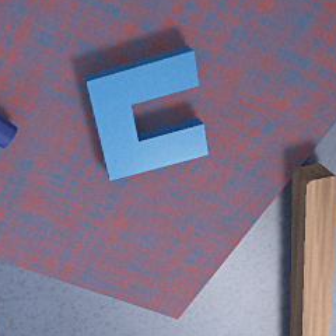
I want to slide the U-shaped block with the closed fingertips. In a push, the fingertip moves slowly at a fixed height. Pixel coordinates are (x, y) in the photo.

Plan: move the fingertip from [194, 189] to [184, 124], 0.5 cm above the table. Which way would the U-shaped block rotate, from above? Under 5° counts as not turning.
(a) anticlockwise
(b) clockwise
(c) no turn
a
